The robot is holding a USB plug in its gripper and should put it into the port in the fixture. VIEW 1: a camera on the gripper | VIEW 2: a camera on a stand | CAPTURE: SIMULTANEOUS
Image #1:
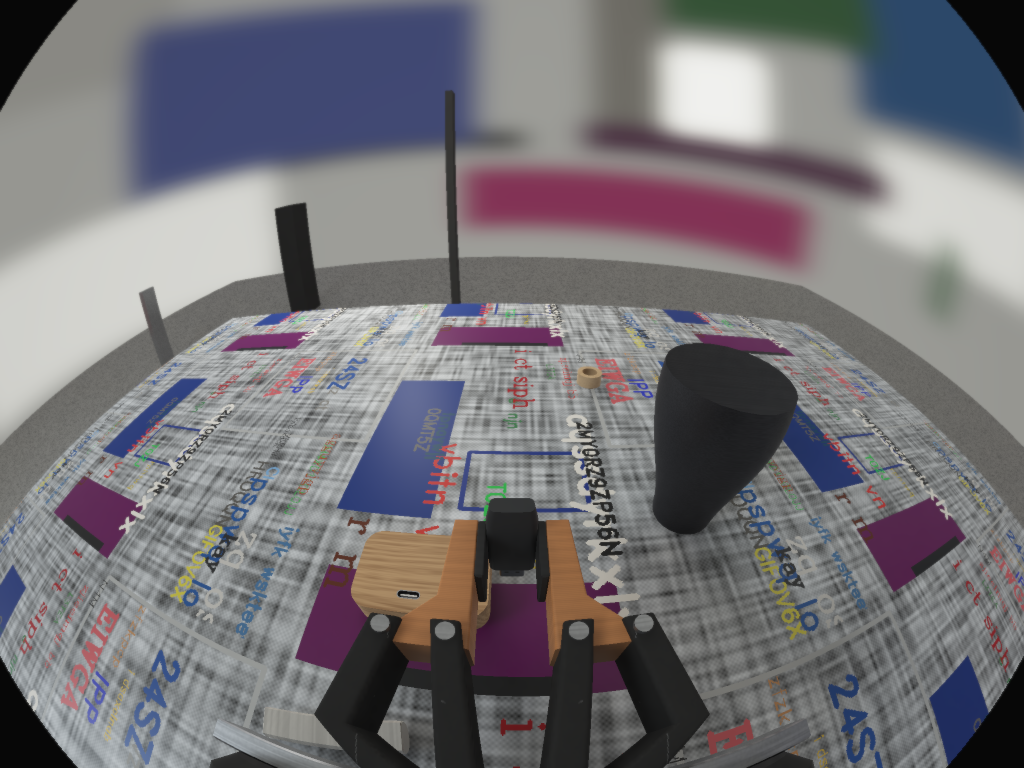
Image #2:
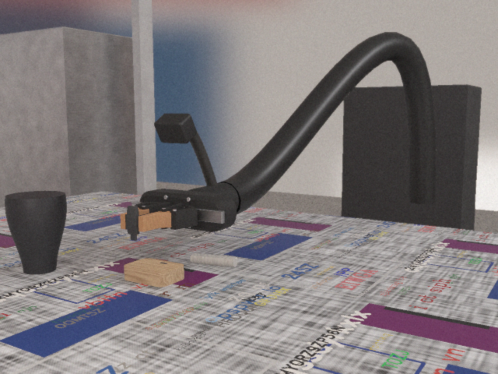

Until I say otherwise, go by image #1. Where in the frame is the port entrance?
(408, 594)
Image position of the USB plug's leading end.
(512, 573)
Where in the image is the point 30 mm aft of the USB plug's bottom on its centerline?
(512, 520)
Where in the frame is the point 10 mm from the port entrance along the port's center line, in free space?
(402, 582)
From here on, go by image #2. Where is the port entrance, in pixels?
(163, 263)
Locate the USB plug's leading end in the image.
(133, 240)
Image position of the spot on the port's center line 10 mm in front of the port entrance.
(163, 253)
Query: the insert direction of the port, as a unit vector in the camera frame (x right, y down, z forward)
[0.00, 0.99, 0.14]
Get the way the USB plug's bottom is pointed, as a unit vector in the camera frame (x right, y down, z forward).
[0.00, 0.99, 0.14]
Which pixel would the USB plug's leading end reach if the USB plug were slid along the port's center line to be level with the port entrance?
(134, 258)
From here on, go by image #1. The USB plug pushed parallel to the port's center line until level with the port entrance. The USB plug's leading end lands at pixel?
(512, 598)
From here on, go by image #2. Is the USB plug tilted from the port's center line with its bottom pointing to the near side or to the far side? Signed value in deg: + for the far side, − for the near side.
0
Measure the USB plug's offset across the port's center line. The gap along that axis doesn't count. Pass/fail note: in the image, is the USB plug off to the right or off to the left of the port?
Off to the left
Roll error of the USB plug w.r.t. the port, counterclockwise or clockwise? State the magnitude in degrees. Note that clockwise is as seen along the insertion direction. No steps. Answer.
0 degrees
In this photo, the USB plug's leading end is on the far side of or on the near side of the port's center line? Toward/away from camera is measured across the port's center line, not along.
far side
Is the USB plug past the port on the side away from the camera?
Yes
